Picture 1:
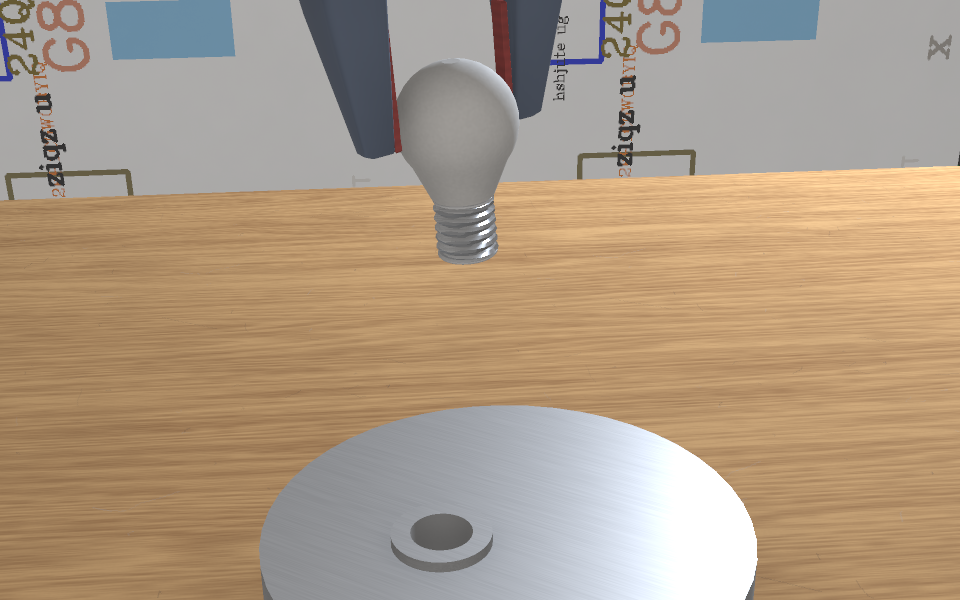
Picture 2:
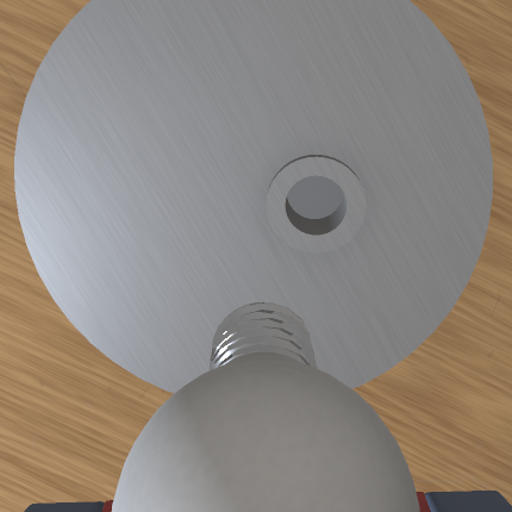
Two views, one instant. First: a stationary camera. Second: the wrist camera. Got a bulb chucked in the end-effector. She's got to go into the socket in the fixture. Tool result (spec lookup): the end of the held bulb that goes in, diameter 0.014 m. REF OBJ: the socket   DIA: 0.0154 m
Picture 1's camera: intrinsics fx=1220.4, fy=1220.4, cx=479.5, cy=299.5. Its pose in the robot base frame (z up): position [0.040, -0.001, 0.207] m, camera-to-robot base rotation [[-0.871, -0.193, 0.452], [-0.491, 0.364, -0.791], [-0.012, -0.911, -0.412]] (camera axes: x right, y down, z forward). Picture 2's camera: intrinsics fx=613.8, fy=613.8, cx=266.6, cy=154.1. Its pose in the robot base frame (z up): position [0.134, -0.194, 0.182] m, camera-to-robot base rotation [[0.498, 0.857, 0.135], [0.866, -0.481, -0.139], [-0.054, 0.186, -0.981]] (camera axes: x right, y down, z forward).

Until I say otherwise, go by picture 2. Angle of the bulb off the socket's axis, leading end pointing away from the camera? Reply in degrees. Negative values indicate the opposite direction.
0
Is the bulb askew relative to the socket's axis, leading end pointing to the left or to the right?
left
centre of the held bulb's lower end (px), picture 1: (468, 252)
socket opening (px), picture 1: (441, 531)
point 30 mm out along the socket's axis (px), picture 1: (438, 424)
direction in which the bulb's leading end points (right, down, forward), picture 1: [0.08, 0.90, 0.44]
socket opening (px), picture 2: (315, 205)
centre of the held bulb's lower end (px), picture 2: (262, 346)
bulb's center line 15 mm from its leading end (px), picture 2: (263, 413)
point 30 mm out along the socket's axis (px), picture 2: (319, 245)
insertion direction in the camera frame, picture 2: [0.05, -0.19, 0.98]
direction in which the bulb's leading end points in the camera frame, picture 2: [-0.02, -0.19, 0.98]
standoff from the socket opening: 71.3 mm
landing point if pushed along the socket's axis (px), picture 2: (279, 206)
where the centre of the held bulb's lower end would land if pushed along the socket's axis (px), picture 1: (472, 519)
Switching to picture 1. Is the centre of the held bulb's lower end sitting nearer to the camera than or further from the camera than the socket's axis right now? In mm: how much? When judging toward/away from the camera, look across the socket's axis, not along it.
4.7 mm further
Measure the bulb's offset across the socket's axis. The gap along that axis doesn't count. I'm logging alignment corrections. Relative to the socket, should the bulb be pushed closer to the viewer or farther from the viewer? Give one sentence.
It should be pushed closer to the viewer.
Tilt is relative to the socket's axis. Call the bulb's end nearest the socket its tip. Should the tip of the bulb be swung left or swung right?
It should be swung left.
